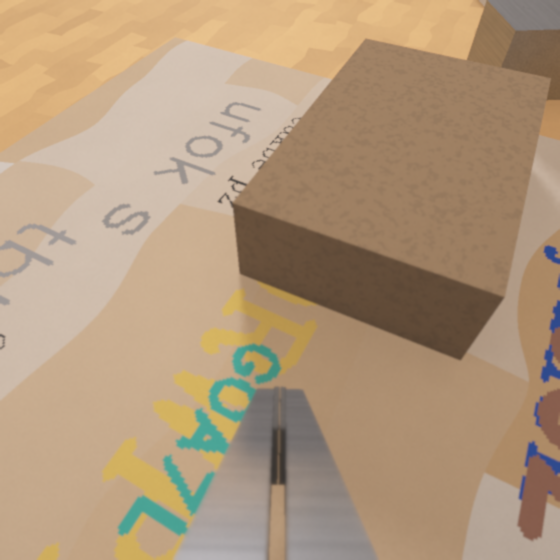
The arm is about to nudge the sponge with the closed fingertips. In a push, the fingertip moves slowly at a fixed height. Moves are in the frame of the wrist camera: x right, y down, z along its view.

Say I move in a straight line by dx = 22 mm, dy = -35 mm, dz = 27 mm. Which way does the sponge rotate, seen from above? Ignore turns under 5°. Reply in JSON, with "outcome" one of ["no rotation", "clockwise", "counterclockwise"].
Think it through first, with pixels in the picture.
The push goes from [279, 411] to [358, 258].
In the picture, it goes mostly up.
The center of mass is at [404, 170].
The push's line passes through the center of mass.
Pushing up, through the center of mass, slides it with almost no turn.
Answer: {"outcome": "no rotation"}
